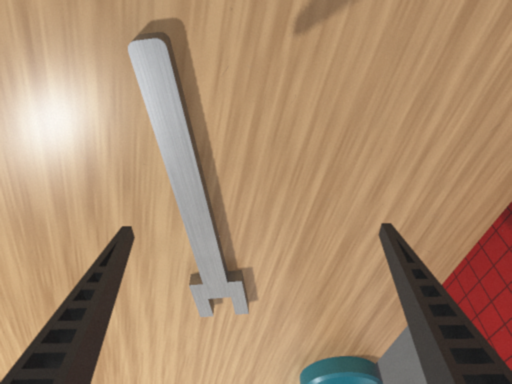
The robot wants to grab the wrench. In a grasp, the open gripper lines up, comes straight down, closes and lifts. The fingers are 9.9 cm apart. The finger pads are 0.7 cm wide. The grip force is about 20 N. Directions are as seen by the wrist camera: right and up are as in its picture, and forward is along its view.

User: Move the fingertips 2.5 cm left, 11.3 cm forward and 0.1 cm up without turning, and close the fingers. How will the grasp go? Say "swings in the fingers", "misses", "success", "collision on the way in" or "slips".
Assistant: success

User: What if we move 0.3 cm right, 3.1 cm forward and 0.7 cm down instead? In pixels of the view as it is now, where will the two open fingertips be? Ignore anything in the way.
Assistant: [160, 239] and [363, 236]

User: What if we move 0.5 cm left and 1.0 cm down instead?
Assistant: [120, 257] and [367, 254]
